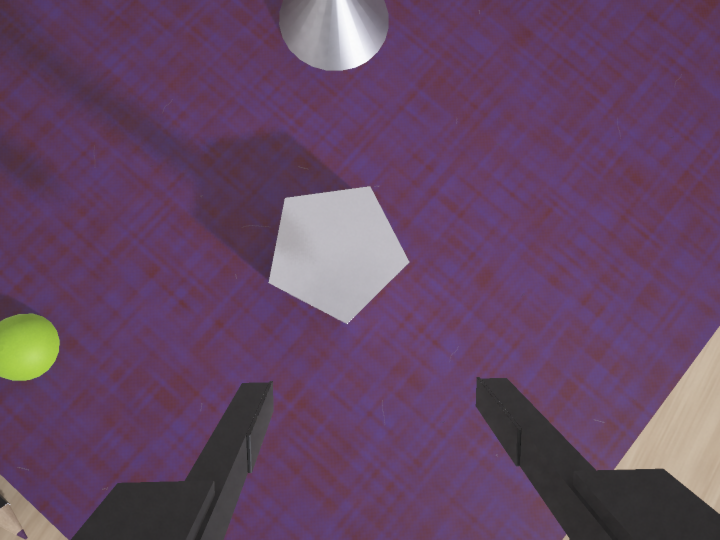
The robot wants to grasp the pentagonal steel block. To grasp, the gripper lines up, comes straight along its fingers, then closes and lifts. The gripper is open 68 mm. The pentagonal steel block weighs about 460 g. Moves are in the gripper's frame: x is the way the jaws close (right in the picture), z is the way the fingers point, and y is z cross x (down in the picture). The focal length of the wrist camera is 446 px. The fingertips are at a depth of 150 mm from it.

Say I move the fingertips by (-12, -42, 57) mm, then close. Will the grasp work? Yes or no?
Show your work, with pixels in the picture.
Open fingertips: (262, 253) and (415, 252)
Their height above the table: 18 mm
Way in: clear.
The fingers overlap it by 7 mm from their tips.
Width at the pads: 59 mm
Once gripped, the pads press on it about 5° from head-on.
Weight: about 460 g
Center of mass: (336, 254)
The pads can hold that.
Answer: Yes

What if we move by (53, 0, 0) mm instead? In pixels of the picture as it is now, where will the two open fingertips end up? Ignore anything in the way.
(432, 393) and (630, 389)

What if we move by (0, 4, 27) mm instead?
(284, 375) and (455, 372)

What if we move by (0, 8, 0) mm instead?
(274, 419) and (475, 415)

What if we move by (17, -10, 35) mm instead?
(328, 336) and (492, 333)
